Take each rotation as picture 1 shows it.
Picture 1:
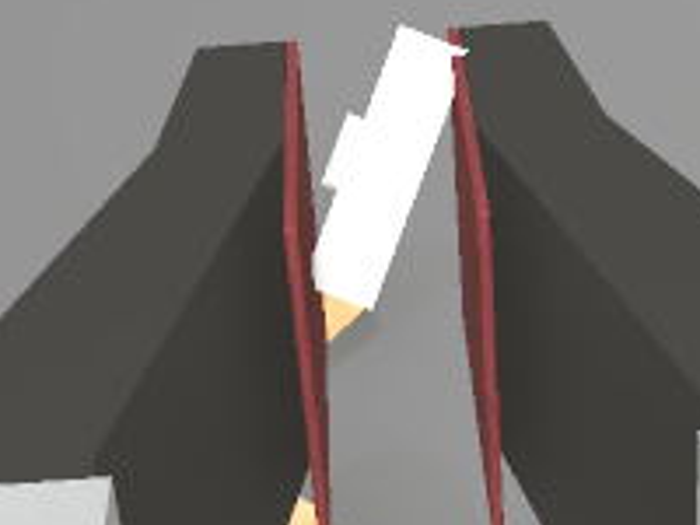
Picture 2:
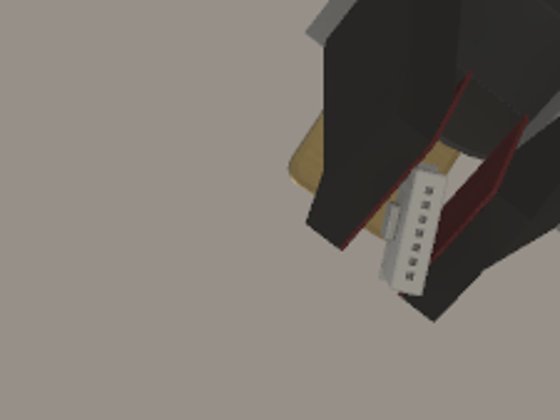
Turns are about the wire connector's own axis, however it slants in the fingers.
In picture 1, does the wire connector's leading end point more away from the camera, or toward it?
Away

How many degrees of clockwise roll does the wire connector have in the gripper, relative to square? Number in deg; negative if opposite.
25.3

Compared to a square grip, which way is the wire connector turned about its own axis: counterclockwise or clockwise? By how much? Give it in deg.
25.3 degrees clockwise
